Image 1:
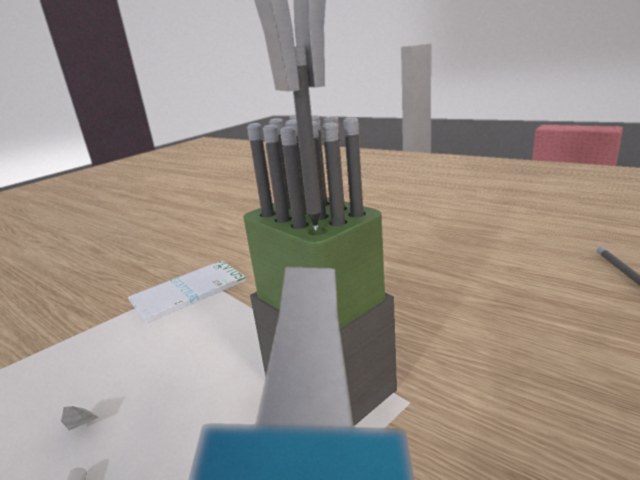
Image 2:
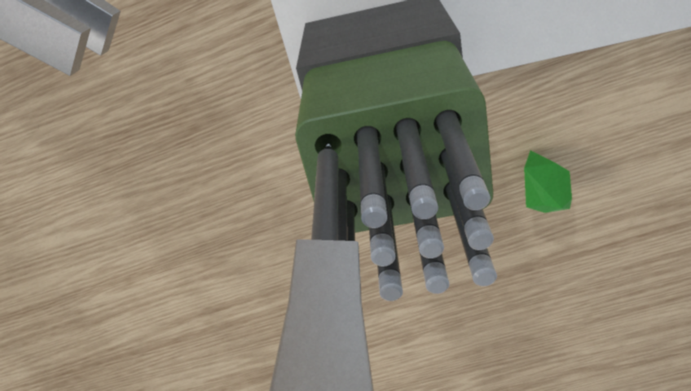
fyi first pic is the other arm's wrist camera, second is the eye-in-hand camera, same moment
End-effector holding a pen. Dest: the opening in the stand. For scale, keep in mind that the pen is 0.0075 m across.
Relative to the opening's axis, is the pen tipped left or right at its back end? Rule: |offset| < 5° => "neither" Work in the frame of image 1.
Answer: neither

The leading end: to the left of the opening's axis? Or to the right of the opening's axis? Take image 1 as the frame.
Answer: Left

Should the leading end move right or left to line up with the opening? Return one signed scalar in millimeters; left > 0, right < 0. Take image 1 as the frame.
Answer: -0.9
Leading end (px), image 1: [315, 229]
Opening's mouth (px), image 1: [317, 231]
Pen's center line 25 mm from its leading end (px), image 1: [311, 183]
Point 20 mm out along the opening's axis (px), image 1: [313, 195]
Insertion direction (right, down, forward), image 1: [0.10, 0.91, 0.41]
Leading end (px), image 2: [328, 145]
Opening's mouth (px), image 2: [328, 145]
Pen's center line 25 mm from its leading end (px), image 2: [327, 179]
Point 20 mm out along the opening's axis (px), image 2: [327, 172]
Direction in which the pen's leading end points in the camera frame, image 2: [0.00, -0.54, 0.84]
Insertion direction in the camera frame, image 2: [0.00, -0.54, 0.84]
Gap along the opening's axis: 1.2 mm
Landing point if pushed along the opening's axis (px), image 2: [328, 143]
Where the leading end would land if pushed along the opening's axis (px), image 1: [316, 232]
